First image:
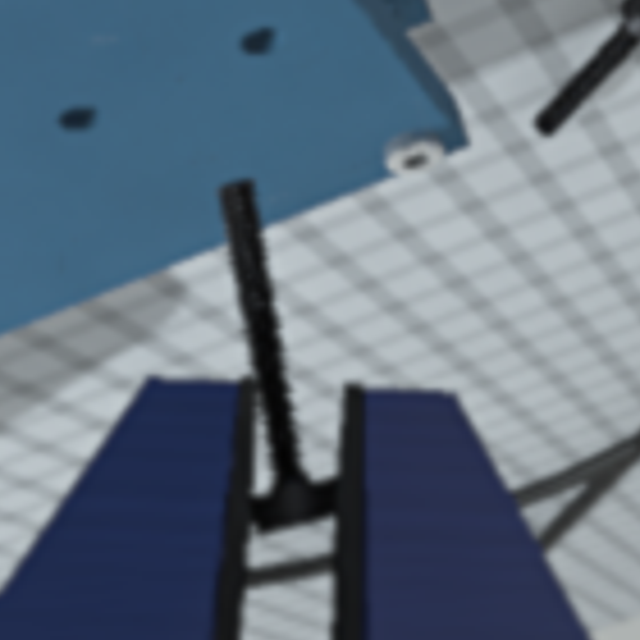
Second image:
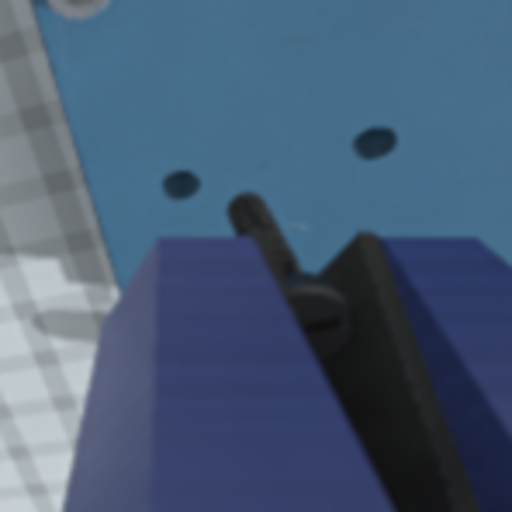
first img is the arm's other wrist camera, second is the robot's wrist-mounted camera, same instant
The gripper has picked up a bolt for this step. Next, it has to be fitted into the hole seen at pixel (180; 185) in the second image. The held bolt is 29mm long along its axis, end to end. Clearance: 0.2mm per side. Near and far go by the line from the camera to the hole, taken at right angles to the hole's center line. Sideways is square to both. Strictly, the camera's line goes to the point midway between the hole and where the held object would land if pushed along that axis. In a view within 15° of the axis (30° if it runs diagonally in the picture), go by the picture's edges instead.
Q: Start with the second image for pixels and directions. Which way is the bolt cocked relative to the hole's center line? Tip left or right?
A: Left

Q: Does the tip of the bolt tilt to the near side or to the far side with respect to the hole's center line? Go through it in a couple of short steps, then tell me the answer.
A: Tip at (245, 208)
20 mm back along its center line: (282, 283)
If it were straight, that would be at (270, 338)
The difference has a component of 45.9 px to the near side
At about 7.7 px/mm, that's 45.9 / 7.7 = 6.0 mm
Its rear end leans asin(6.0 / 20) = 17° that way, so its tip points to the far side
Answer: Far side

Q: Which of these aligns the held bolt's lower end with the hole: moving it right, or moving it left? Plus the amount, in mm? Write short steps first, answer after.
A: Tip at (245, 208), hole at (180, 185)
Gap along the axis ≈ 11.4 mm
Pushed straight in, it lands at (234, 147)
Its miss has a component of 59.1 px right
Scale that way ≈ 9.32 px/mm
Offset = 59.1 / 9.32 = 6.3 mm
Answer: 6.3 mm left

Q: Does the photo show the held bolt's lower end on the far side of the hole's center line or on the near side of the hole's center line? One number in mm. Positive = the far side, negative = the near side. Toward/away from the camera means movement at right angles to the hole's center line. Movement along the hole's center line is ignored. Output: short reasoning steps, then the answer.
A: The second image: tip at (245, 208), hole at (180, 185)
The first image: tip at (235, 184), hole at (261, 41)
Let g be the gap along the axis, d the offset away from the second image's camera, and s the offset to the right in the second image
s ≈ 6.3 mm
In the second image it looks 3.5 mm out along the axis: 0.6 g + 0.8 d - 0.03 s = 3.5
In the first image it looks 12.6 mm out along the axis: 0.82 g - 0.55 d + 0.17 s = 12.6
Solving: g = 11.4 mm, d = -3.9 mm
Answer: -3.9

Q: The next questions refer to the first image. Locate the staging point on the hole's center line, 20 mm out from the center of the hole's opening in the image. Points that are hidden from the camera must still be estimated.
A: (296, 227)

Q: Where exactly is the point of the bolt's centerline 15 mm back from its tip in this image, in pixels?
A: (265, 349)

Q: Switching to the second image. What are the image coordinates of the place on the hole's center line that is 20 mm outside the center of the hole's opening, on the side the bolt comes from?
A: (194, 297)

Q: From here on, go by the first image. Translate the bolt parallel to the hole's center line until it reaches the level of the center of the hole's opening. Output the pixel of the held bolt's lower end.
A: (219, 83)
